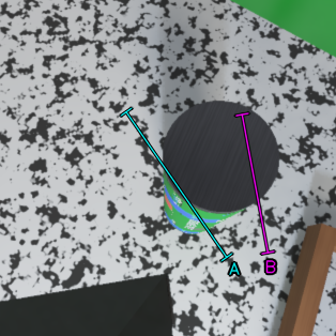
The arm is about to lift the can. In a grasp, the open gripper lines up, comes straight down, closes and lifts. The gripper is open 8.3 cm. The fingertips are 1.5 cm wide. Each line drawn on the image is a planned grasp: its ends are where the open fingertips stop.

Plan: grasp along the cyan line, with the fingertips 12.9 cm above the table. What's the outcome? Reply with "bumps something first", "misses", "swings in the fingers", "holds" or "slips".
slips
